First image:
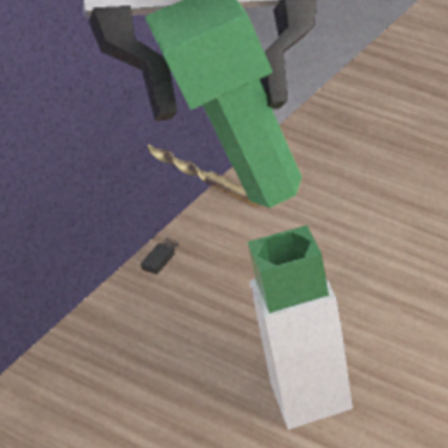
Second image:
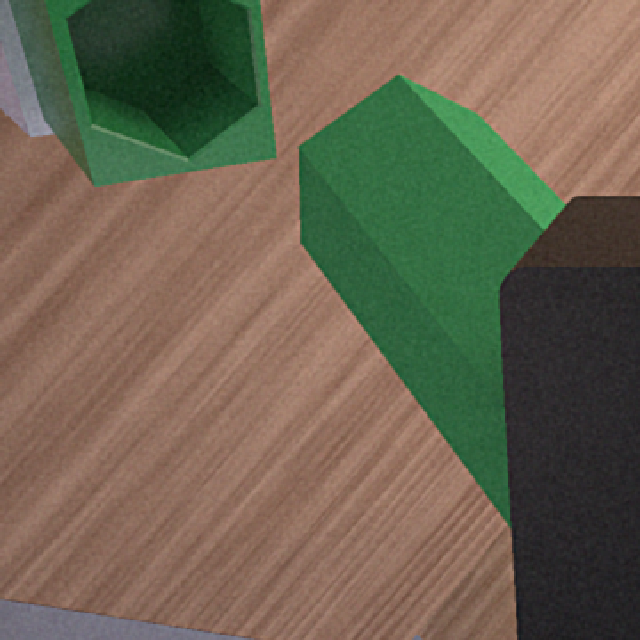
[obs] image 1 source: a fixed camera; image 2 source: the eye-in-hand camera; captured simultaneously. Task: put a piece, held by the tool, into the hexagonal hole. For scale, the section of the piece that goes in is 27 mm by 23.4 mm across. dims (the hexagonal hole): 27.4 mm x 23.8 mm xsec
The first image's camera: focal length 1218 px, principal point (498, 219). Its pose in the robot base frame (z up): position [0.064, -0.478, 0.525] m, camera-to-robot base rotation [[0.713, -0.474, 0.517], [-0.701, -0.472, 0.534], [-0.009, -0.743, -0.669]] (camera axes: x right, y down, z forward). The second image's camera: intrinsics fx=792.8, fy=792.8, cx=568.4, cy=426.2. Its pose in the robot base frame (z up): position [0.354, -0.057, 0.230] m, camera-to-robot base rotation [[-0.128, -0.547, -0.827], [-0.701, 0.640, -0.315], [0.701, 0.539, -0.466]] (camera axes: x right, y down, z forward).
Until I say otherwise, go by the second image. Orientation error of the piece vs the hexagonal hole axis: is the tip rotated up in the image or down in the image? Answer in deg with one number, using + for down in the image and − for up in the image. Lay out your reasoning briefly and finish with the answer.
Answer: Tip at (390, 177)
20 mm back along its center line: (479, 283)
If it were straight, that would be at (483, 253)
The difference has a component of 29.4 px down in the image
At about 7.43 px/mm, that's 29.4 / 7.43 = 4.0 mm
Its tail end leans asin(4.0 / 20) = 12° that way, so its tip points up in the image
Answer: -12
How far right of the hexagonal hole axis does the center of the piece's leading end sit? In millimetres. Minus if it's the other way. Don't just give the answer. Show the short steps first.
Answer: Tip at (390, 177), hexagonal hole at (172, 67)
Gap along the axis ≈ 42.6 mm
Pushed straight in, it lands at (245, 61)
Its miss has a component of 71.7 px right
Scale that way ≈ 6.86 px/mm
Offset = 71.7 / 6.86 = 10.5 mm
Answer: 10.5
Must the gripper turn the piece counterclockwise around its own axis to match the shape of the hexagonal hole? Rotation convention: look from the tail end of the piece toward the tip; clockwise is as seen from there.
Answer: no
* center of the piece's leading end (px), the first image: (276, 189)
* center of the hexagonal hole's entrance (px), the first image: (284, 247)
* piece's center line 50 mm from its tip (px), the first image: (236, 105)
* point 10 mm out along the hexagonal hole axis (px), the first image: (281, 231)
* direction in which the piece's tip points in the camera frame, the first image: [0.23, 0.73, 0.64]
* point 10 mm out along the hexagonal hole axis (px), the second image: (199, 91)
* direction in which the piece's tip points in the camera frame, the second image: [-0.59, -0.71, 0.38]
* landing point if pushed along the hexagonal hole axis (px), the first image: (289, 259)
